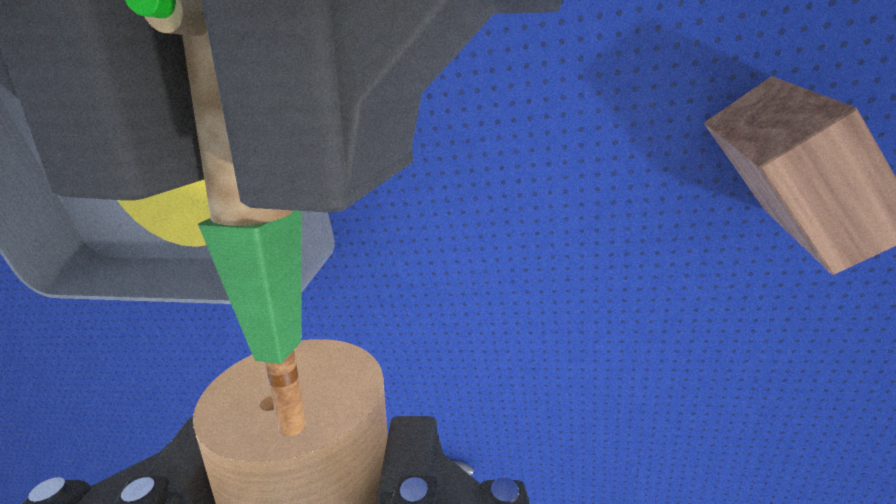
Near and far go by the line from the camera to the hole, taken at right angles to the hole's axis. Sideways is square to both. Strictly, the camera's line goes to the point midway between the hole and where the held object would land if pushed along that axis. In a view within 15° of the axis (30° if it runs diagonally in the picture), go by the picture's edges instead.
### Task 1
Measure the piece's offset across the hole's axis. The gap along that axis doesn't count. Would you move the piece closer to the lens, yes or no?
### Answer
No
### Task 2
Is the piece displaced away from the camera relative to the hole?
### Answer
No
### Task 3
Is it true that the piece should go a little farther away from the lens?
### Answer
Yes
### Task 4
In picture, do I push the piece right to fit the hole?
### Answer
No
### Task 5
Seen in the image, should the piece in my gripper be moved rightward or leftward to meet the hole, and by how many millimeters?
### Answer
Leftward, 2.2 mm
